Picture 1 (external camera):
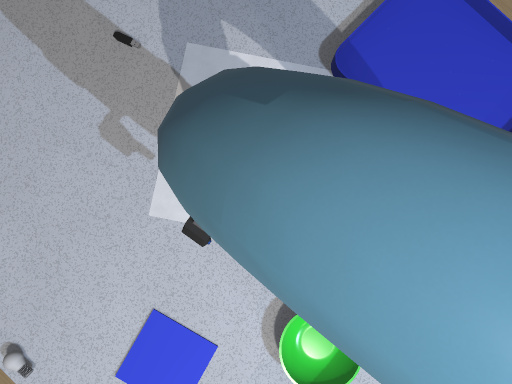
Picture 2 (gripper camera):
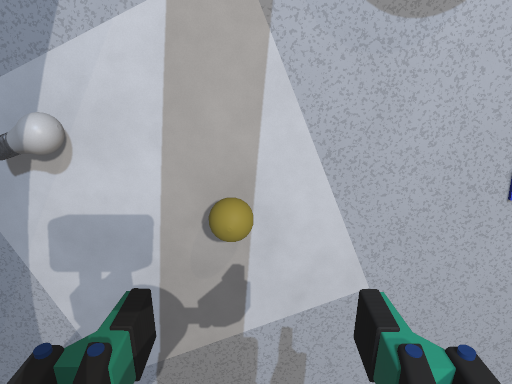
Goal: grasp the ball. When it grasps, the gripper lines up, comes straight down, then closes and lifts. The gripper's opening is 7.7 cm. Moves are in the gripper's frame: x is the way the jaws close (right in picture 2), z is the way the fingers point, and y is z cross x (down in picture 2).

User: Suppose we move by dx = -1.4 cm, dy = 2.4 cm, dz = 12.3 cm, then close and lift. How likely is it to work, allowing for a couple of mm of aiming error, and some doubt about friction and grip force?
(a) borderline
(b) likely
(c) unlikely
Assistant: a

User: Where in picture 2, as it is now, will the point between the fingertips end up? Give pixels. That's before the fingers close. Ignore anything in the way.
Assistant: [236, 228]

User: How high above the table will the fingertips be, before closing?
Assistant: 2.3 cm

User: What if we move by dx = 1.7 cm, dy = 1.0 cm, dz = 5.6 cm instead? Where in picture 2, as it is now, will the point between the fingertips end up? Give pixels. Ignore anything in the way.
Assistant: [286, 259]

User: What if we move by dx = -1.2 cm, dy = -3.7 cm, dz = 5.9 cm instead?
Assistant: [231, 175]
